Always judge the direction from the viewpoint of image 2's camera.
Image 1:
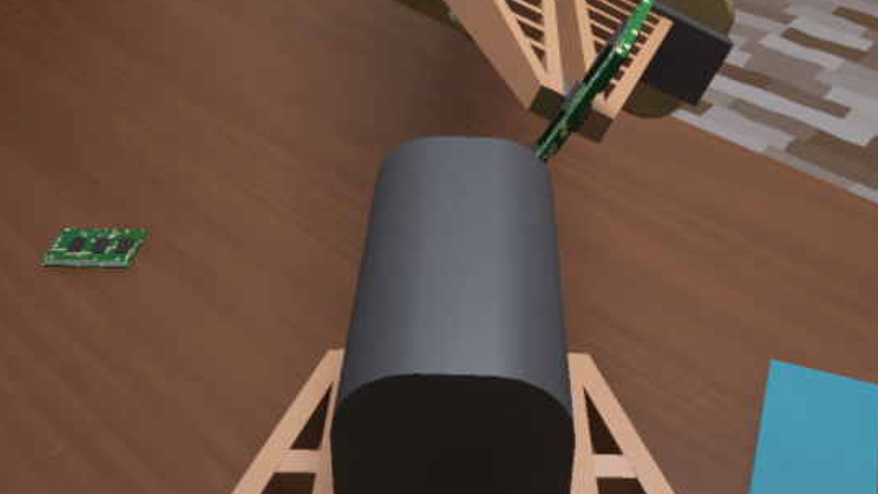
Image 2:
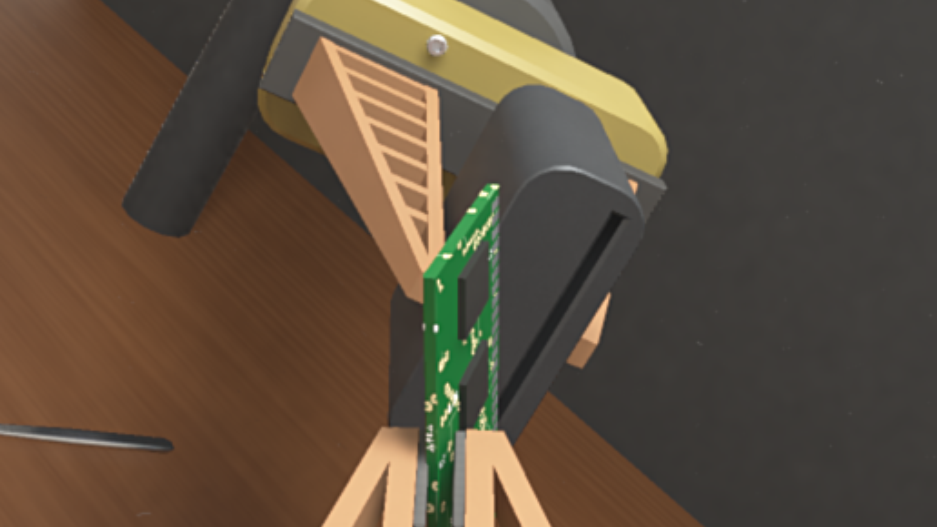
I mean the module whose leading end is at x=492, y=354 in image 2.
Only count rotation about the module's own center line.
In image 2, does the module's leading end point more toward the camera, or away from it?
away
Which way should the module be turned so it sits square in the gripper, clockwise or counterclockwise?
clockwise
